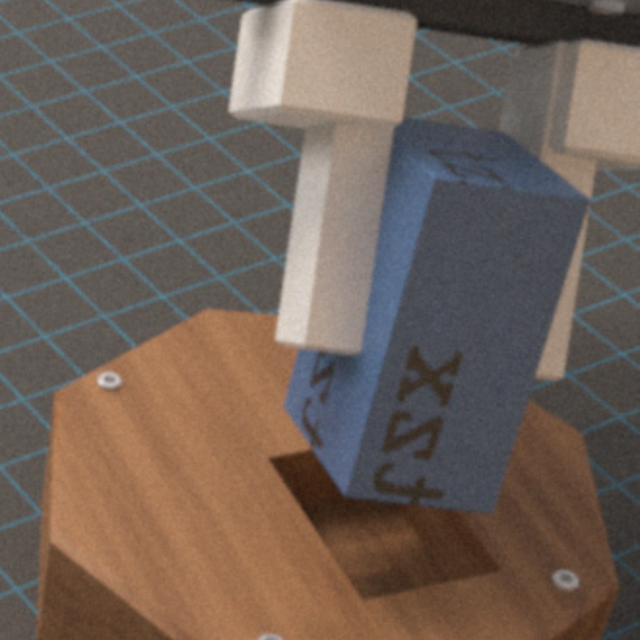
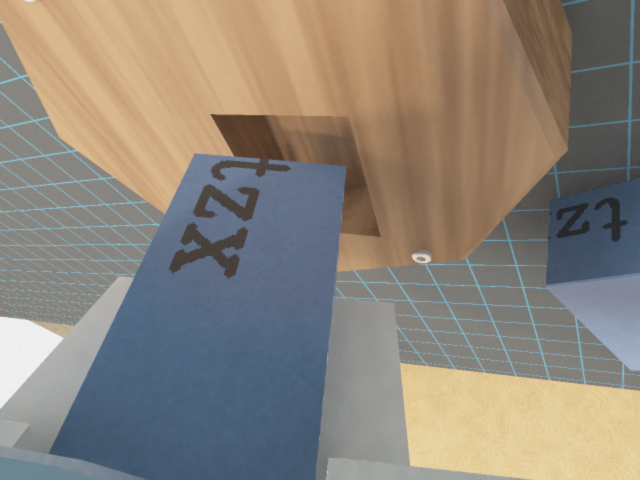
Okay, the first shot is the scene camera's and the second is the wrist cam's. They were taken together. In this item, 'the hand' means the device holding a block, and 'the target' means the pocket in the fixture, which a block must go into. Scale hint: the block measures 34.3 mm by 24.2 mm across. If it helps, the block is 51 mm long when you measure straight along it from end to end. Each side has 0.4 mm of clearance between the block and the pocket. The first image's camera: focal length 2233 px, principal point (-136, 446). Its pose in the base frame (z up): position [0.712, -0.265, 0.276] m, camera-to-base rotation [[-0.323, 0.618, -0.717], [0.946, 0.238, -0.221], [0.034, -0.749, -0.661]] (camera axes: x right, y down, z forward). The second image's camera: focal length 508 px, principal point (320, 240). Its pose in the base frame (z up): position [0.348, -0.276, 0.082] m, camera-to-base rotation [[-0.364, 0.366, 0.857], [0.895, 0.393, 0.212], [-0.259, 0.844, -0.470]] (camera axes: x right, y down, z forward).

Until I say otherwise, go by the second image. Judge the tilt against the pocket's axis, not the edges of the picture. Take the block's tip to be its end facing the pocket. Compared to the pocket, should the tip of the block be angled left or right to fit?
Right.
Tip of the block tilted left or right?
Left
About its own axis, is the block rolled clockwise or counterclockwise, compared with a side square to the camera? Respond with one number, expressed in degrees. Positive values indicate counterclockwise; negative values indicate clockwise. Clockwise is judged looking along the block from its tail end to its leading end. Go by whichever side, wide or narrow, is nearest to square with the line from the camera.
+11
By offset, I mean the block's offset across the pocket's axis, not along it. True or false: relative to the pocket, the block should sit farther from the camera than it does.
False
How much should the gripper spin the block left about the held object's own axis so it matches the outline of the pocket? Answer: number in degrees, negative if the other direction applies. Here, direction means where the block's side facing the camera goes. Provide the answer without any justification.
+13
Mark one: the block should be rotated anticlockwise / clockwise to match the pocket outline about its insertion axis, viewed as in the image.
anticlockwise
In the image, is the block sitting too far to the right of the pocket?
No
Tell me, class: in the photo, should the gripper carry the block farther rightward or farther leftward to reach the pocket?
It should carry it farther rightward.
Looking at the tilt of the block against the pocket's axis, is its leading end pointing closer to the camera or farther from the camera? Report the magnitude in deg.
farther, 19°
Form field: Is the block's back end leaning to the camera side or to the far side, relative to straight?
The back end leans 19° to the camera side.
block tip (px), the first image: (383, 459)
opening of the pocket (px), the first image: (381, 512)
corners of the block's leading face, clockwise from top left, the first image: (282, 408), (419, 425), (492, 514), (344, 498)
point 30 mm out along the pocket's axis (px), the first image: (417, 372)
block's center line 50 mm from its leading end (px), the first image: (469, 162)
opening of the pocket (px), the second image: (304, 181)
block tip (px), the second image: (273, 236)
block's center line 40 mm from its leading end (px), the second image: (221, 455)
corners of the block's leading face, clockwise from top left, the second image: (195, 151), (346, 164), (334, 303), (217, 291)
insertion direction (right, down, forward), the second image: [0.26, -0.84, 0.47]
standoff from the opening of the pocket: 13 mm
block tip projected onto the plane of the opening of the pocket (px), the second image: (293, 182)
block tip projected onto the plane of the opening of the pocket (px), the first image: (369, 516)
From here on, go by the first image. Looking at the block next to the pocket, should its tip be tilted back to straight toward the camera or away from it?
Its tip should be tilted back away from the camera.
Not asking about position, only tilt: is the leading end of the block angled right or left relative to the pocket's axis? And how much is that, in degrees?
left, 2°
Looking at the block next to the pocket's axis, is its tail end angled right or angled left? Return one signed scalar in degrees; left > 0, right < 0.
-2
